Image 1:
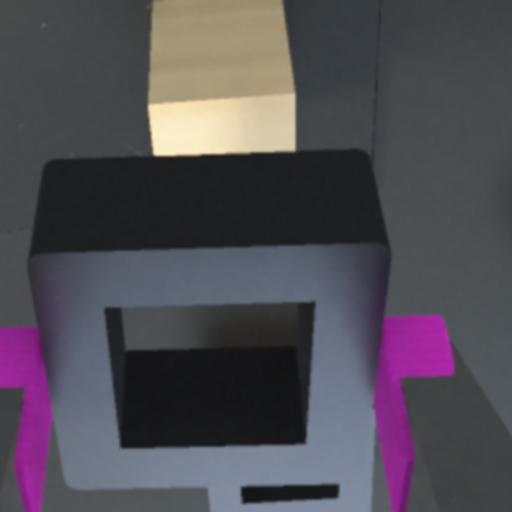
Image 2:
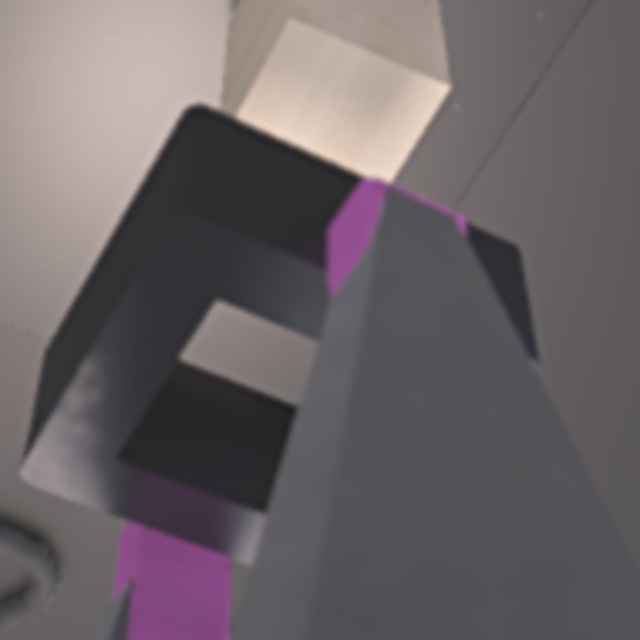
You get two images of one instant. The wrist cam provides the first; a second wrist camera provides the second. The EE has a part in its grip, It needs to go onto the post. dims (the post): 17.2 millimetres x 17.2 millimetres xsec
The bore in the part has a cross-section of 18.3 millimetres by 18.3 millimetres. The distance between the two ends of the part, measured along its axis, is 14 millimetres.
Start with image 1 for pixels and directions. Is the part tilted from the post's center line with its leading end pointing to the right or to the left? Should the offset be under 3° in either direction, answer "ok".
ok
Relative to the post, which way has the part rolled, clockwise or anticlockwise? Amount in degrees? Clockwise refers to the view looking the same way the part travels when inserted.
3° clockwise
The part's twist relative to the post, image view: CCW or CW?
CW
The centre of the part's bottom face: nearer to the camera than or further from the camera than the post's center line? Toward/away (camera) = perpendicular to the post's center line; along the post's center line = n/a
nearer
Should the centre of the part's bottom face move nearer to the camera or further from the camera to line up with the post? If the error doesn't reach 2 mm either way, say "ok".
further
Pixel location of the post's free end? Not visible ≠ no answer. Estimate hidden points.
(225, 162)
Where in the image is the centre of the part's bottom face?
(208, 281)
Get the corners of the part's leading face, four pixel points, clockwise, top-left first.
(40, 157), (372, 146), (348, 384), (75, 391)
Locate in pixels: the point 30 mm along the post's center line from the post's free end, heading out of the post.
(233, 324)
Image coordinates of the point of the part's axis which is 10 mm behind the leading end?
(210, 348)
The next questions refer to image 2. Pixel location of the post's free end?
(331, 120)
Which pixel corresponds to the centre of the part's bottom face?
(275, 305)
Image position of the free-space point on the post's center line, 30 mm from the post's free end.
(335, 318)
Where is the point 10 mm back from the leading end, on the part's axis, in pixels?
(273, 387)
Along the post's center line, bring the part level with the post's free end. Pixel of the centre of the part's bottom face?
(280, 121)
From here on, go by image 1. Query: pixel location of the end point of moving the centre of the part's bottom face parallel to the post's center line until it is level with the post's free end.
(204, 131)
